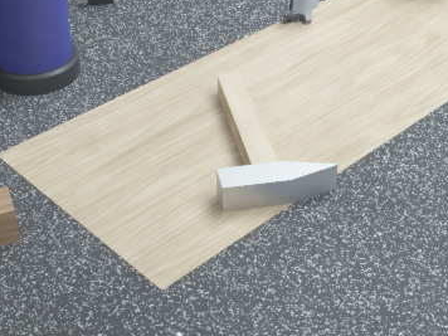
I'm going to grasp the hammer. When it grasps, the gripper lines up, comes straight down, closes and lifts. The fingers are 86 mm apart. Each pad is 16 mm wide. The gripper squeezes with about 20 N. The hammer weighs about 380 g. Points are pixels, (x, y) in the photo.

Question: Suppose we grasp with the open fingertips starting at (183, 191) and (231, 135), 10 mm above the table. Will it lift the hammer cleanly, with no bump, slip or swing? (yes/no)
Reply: no
